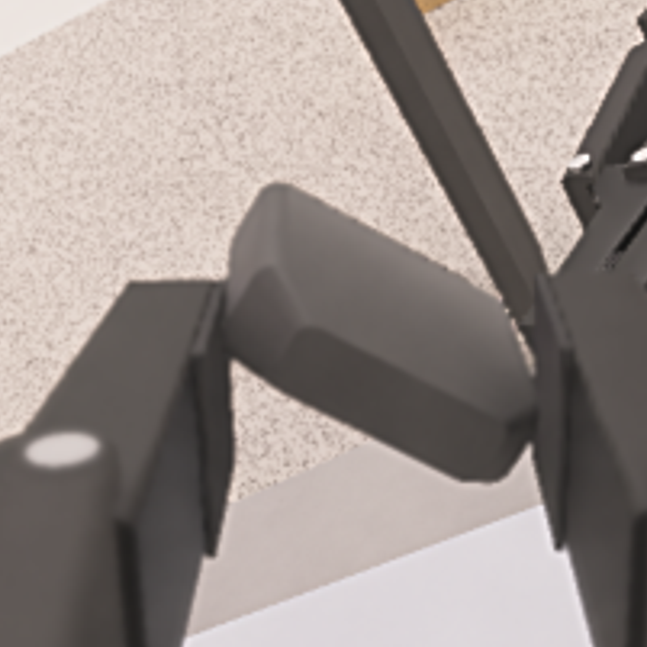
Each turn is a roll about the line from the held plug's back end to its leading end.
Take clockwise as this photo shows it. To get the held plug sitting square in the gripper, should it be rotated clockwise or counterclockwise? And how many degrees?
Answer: counterclockwise, 31.4°
